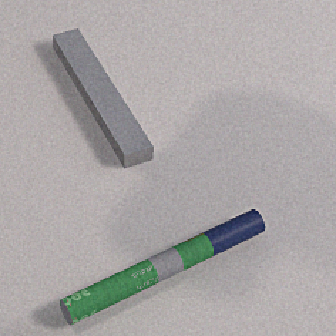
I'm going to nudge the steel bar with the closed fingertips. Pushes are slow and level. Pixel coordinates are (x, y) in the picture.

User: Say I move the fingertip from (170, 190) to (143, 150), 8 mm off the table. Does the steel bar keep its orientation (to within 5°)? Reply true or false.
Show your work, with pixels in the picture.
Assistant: In the picture, it goes mostly up.
The center of mass is at (99, 93).
The push's line passes through the center of mass.
Pushing up, through the center of mass, slides it with almost no turn.
Answer: true
